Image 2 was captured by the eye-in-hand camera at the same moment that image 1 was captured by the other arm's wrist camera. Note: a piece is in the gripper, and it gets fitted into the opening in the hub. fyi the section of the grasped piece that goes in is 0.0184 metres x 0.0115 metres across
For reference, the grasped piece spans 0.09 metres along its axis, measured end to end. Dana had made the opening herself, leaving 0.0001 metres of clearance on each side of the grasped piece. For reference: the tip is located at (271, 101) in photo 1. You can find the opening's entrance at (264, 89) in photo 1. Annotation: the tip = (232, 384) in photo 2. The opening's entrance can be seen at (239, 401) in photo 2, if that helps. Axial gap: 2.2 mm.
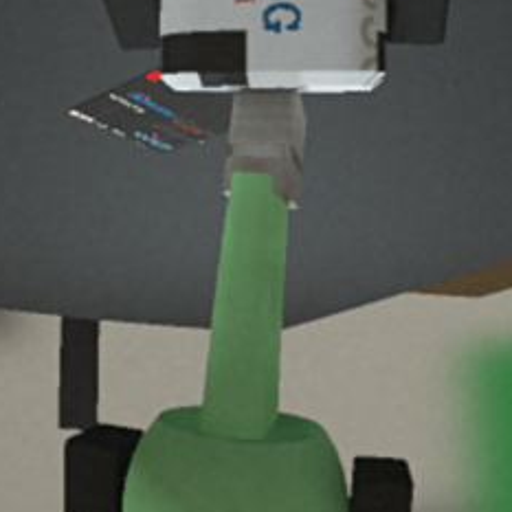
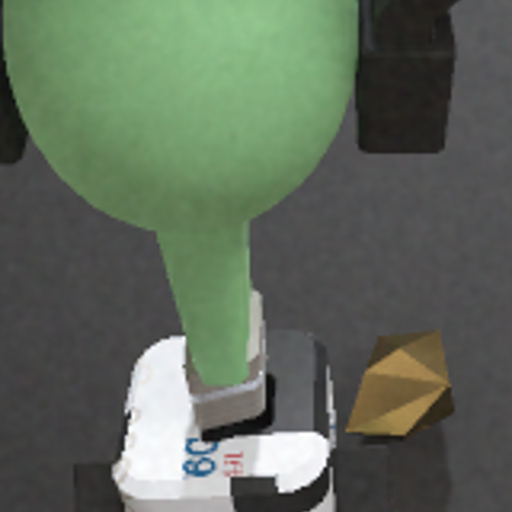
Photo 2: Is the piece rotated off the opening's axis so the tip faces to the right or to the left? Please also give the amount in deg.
1° left
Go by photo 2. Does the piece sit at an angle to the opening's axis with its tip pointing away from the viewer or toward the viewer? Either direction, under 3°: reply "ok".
away
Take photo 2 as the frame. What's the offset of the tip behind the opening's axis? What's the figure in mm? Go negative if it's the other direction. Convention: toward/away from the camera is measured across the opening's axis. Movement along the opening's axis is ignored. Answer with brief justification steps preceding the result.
Photo 2: tip at (232, 384), opening at (239, 401)
Photo 1: tip at (271, 101), opening at (264, 89)
Let g be the gap along the axis, d the offset away from photo 2's camera, and s the offset to the right in photo 2
s ≈ -0.6 mm
In photo 2 it looks 3.1 mm out along the axis: 0.74 g + 0.67 d = 3.1
In photo 1 it looks 2.2 mm out along the axis: 1.0 g + 0.02 d + 0.01 s = 2.2
Solving: g = 2.2 mm, d = 2.2 mm
So: 2.2
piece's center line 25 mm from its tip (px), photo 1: (256, 243)
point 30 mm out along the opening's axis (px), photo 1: (266, 258)
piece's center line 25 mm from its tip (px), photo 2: (218, 294)
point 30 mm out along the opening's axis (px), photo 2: (211, 255)
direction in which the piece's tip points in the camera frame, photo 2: [-0.02, 0.55, 0.84]
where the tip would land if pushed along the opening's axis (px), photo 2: (234, 393)
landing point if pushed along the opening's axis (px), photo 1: (271, 89)
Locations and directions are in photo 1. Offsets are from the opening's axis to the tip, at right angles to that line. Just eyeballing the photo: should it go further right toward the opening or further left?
It should go further left.
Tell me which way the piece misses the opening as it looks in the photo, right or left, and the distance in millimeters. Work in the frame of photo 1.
Right, 1.3 millimeters
